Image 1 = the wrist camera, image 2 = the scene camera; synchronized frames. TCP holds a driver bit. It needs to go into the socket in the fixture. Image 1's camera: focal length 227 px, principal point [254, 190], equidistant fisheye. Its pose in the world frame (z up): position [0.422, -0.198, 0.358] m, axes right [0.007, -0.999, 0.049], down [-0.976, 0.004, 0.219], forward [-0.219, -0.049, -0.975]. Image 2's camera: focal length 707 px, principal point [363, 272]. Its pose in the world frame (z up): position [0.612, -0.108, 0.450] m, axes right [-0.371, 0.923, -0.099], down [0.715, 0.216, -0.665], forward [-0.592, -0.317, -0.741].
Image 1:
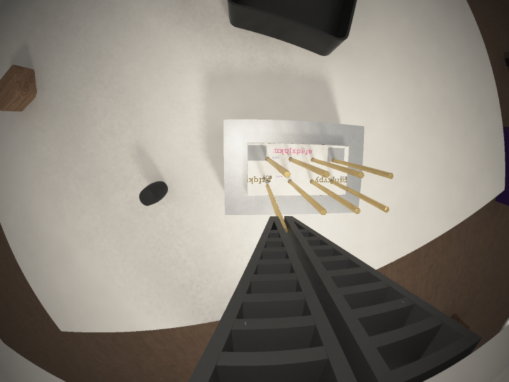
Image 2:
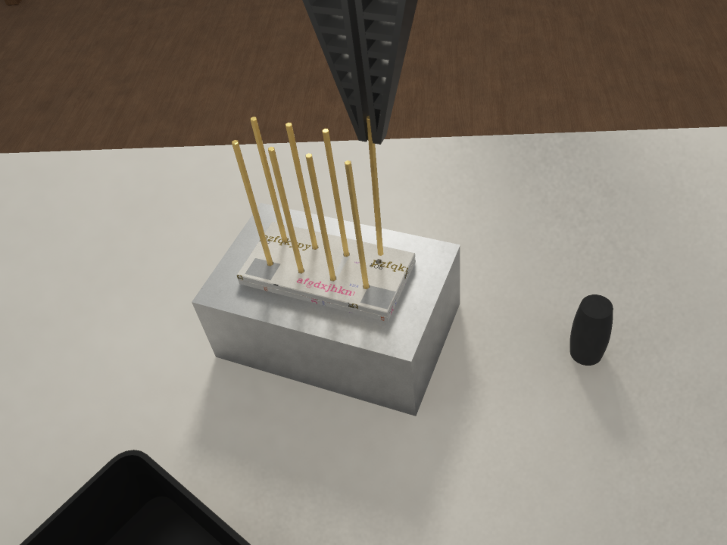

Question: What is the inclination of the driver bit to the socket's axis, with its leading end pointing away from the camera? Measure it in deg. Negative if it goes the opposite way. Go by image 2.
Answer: -1
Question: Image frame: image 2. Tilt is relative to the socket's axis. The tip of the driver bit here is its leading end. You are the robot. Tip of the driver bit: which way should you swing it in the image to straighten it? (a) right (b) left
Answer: a
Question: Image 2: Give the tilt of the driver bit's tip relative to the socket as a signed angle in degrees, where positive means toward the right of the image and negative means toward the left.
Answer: -2°
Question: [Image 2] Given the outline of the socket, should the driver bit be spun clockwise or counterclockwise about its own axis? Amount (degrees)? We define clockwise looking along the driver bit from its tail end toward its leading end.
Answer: Can't tell exactly from this view: probably between 43° clockwise and 8° counterclockwise. A closer look or another angle would help.
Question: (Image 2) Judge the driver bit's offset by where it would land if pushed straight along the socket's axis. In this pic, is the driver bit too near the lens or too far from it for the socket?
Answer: Too far
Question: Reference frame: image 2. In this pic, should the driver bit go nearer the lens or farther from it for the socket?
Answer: Nearer
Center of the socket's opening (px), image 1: [267, 181]
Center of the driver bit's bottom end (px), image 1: [267, 185]
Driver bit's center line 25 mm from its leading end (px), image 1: [270, 194]
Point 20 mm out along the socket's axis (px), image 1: [270, 186]
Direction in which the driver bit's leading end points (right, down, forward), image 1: [-0.03, -0.25, 0.97]
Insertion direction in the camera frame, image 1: [-0.05, -0.22, 0.97]
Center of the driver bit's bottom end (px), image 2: [380, 254]
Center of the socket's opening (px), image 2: [378, 261]
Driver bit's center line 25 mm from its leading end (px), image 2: [377, 217]
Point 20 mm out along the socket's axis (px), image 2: [375, 234]
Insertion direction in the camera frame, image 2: [0.10, 0.66, 0.74]
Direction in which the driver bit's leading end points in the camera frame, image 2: [0.07, 0.68, 0.73]
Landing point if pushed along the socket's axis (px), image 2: [381, 257]
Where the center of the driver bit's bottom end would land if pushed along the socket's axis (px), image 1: [267, 185]
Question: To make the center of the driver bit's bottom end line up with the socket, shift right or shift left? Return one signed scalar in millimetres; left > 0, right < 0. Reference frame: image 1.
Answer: 0
